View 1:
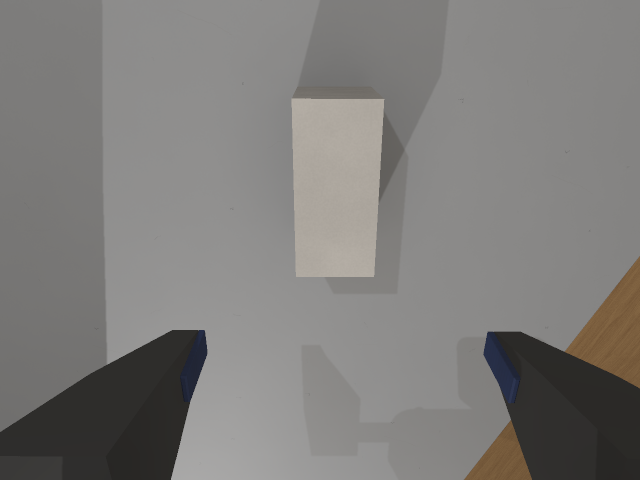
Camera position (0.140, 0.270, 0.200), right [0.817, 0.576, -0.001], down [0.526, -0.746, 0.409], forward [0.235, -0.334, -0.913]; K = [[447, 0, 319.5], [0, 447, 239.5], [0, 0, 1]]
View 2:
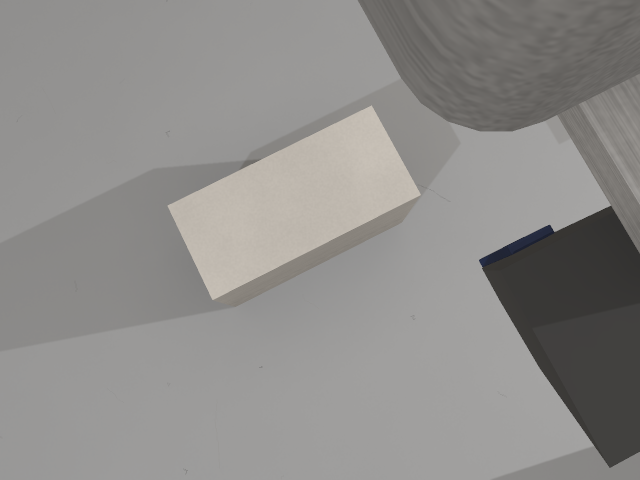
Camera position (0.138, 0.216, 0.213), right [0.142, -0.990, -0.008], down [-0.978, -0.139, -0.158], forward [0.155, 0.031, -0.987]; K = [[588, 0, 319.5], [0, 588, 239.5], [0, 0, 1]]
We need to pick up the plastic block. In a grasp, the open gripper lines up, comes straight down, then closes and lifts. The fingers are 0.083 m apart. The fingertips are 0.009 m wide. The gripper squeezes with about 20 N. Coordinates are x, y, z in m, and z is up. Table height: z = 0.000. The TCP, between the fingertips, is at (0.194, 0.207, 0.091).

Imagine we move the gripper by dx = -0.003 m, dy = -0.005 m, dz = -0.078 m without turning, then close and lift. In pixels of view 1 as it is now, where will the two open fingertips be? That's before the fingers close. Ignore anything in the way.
(234, 240) and (415, 241)

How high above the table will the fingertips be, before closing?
0.013 m

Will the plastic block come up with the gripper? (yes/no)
yes
